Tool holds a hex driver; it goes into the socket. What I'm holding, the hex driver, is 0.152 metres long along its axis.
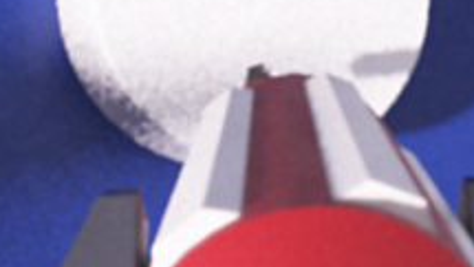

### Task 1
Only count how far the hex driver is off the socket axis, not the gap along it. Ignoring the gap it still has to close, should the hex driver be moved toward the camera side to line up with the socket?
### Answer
No

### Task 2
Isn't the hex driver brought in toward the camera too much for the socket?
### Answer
Yes

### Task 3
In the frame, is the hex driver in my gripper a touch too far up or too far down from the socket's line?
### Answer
down

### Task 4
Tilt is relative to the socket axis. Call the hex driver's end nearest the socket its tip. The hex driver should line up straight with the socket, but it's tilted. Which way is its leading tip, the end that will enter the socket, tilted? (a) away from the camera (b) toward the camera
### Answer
a

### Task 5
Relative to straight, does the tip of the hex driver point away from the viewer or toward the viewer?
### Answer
away

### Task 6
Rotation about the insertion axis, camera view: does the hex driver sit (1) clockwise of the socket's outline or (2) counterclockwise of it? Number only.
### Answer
1

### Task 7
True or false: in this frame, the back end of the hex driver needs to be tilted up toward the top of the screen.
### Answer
True

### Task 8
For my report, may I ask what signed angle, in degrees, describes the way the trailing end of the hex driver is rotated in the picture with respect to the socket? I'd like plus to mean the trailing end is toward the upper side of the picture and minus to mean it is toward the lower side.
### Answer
-5°
